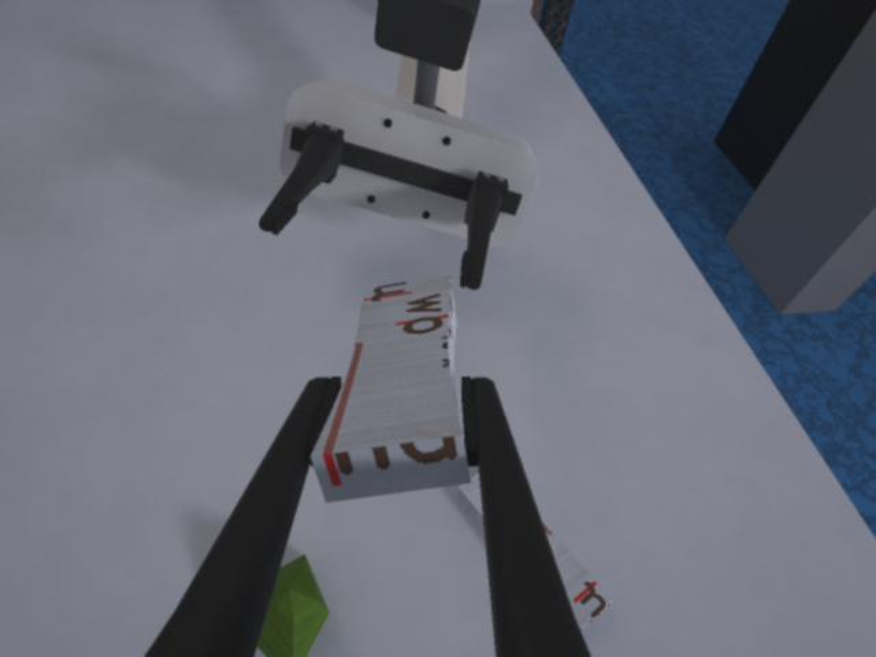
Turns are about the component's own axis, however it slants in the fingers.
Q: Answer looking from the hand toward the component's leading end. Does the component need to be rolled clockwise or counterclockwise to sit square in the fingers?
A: Clockwise
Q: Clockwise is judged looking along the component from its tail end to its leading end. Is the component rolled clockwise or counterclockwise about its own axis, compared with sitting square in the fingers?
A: Counterclockwise
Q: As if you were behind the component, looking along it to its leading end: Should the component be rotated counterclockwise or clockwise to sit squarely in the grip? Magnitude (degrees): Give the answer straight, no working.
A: 10° clockwise
